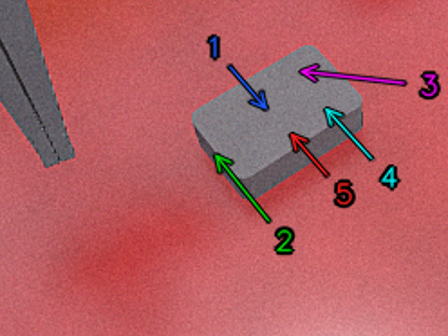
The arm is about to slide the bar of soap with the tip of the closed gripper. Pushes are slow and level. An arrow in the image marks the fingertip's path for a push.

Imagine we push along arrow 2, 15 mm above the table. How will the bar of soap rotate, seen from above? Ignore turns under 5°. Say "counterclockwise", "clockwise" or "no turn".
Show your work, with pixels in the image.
The push goes from [268, 220] to [216, 155].
In the image, it goes mostly up.
The center of mass is at [279, 120].
The push's line passes left of the center of mass.
Pushing up, left of the center of mass, turns it clockwise.
Answer: clockwise
